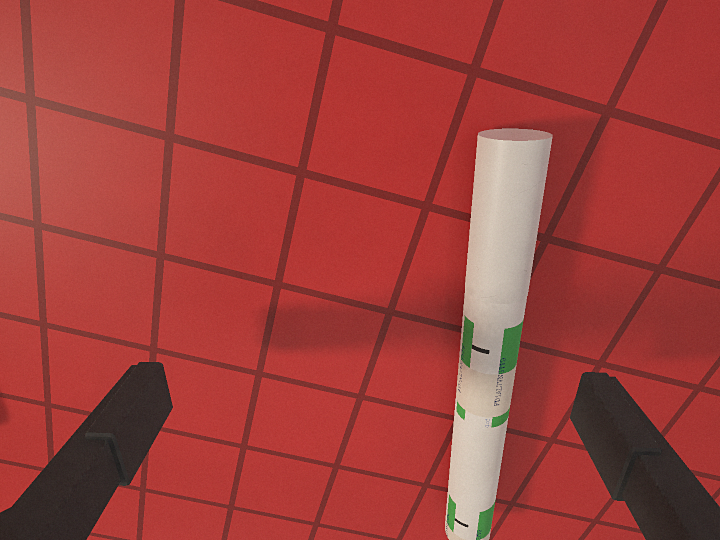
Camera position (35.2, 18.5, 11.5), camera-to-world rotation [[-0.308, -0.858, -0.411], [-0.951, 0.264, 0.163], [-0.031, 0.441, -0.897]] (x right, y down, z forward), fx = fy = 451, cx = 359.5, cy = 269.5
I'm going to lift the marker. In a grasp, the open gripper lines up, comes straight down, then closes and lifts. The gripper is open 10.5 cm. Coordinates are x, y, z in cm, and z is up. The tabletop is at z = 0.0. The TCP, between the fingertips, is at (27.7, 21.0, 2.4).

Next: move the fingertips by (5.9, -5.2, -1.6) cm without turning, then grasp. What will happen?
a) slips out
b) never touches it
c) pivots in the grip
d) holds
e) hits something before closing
b
